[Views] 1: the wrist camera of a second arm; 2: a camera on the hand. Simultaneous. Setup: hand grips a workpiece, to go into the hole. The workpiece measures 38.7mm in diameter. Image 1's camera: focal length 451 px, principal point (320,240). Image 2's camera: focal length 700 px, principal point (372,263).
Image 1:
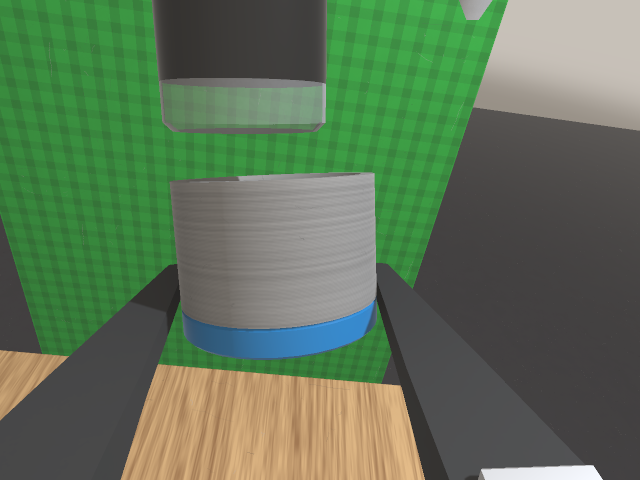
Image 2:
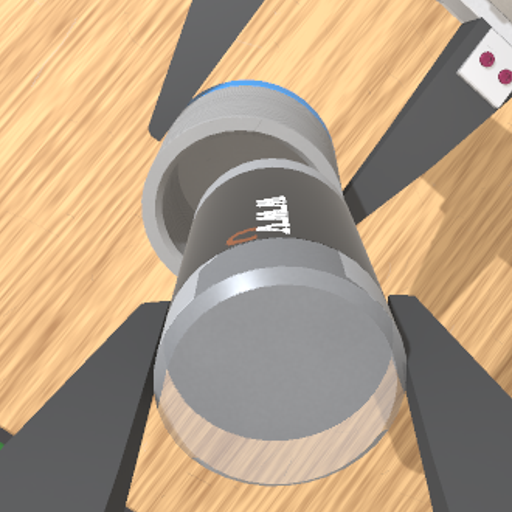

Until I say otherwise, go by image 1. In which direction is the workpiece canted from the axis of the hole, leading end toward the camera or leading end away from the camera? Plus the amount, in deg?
away, 6°

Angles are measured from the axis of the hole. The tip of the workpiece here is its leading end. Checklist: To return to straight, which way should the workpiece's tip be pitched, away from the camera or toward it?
The tip should be pitched 6° toward the camera.

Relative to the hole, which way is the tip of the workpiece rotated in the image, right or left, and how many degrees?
Left, 2 degrees

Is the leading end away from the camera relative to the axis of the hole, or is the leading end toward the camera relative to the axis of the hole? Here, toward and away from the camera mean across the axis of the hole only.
toward

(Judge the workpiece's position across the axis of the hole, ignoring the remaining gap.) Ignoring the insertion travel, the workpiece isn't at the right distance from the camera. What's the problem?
It's too close to the camera.
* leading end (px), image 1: (246,130)
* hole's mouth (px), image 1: (274,176)
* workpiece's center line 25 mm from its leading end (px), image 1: (242,18)
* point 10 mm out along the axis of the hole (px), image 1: (271,137)
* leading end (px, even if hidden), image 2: (273,234)
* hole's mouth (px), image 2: (245,215)
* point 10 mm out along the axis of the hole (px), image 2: (243,231)
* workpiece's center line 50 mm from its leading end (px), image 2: (279,324)
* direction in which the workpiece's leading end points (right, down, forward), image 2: [-0.15, -0.37, 0.92]
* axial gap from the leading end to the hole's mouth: 12 mm
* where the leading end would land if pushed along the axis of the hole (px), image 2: (274,215)
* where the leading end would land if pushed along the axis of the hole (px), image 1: (249,178)
